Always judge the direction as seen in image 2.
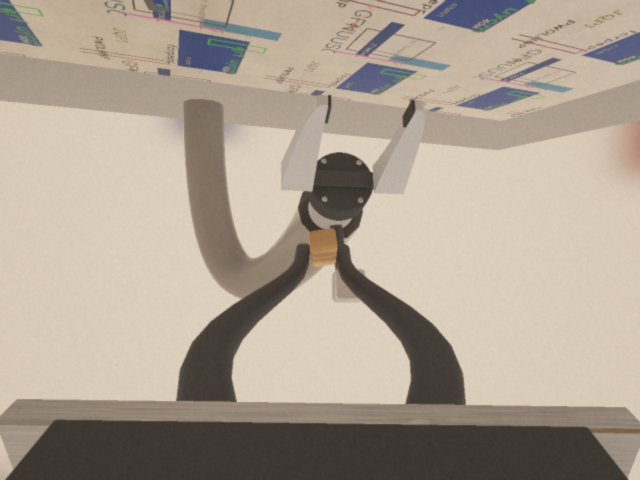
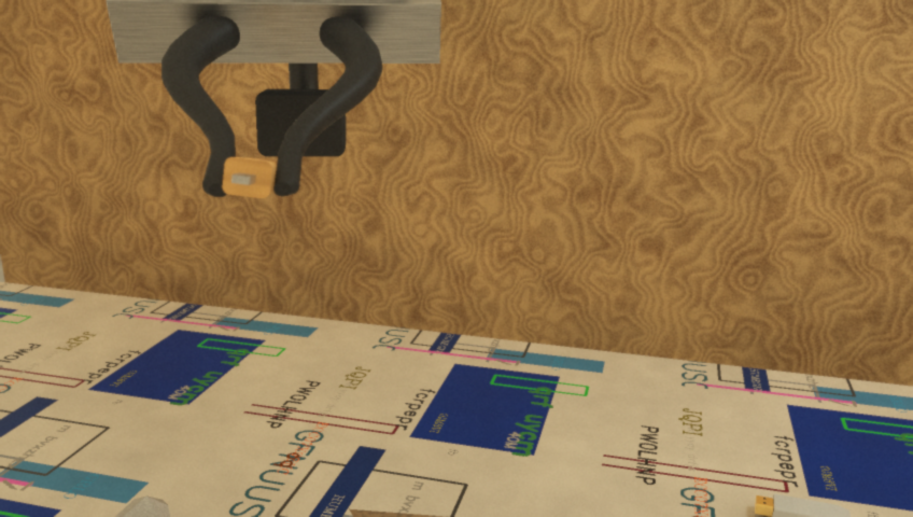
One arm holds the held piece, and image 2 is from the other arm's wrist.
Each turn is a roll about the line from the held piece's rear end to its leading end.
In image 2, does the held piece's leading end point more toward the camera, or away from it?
Toward
